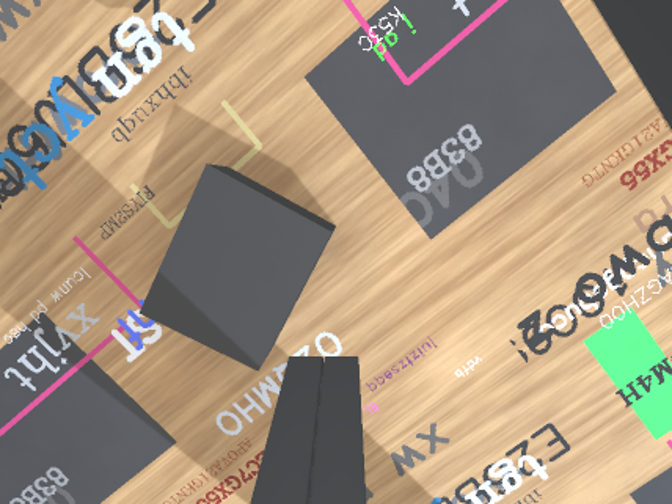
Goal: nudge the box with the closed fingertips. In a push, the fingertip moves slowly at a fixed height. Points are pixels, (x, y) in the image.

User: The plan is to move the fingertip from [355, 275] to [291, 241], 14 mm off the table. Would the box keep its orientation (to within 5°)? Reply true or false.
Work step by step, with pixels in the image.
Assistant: In the image, it goes mostly left.
The center of mass is at [243, 267].
The push's line passes above the center of mass.
Pushing left, above the center of mass, turns it counterclockwise.
Answer: false
